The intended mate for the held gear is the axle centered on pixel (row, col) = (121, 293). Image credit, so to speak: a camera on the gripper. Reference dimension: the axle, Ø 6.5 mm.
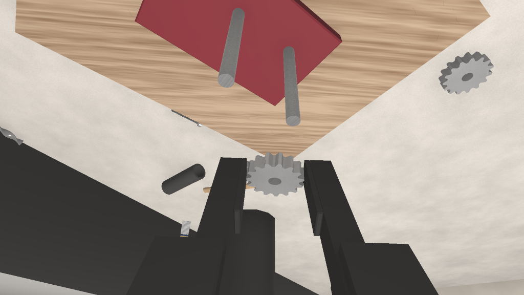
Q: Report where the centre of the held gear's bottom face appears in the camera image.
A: [275, 169]
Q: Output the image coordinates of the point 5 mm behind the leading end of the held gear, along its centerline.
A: [275, 177]
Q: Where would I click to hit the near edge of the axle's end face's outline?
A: [293, 115]
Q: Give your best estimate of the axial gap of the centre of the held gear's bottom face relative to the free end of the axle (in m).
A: 0.0025 m
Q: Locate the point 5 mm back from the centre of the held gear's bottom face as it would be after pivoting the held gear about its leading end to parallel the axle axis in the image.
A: [275, 177]
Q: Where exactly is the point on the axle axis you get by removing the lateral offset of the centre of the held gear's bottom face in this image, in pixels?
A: [293, 125]
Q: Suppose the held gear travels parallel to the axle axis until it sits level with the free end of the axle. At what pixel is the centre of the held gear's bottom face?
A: [275, 166]
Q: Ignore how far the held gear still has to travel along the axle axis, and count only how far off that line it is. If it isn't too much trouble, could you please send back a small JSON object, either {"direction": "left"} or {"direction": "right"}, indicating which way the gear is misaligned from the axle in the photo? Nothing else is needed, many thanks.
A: {"direction": "left"}
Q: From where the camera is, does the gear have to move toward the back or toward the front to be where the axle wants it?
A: front
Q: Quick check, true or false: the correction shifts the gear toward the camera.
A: True
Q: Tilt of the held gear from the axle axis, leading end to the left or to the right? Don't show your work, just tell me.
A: right
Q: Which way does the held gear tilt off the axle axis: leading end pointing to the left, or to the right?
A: right
